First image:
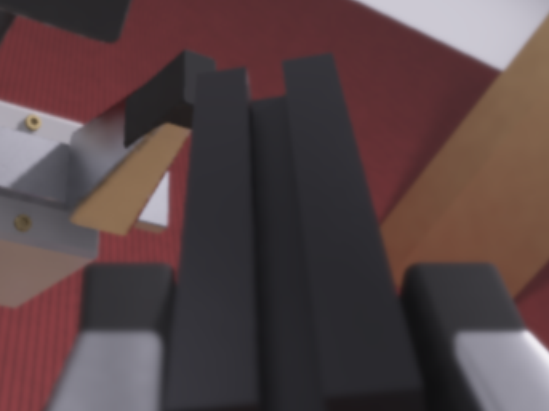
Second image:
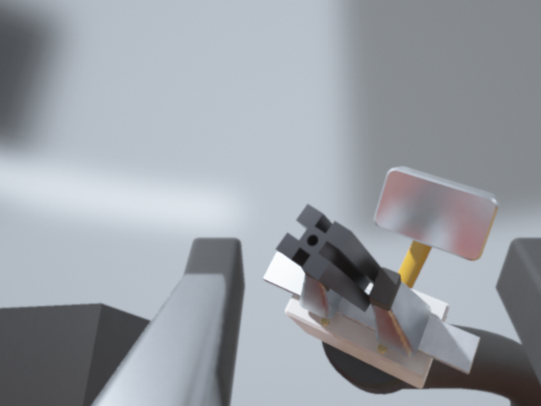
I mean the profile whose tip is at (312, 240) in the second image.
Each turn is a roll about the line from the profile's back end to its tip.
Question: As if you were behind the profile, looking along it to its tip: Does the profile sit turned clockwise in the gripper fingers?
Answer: No
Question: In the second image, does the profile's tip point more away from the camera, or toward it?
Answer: Toward
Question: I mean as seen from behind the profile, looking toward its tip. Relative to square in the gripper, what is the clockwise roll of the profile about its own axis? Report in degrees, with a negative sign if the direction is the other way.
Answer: -12
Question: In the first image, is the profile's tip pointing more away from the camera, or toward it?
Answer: Away
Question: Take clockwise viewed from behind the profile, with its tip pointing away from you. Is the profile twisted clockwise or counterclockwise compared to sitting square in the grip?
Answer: Counterclockwise
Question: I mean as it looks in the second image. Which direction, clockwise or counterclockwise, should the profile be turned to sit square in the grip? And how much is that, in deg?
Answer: 12 degrees counterclockwise
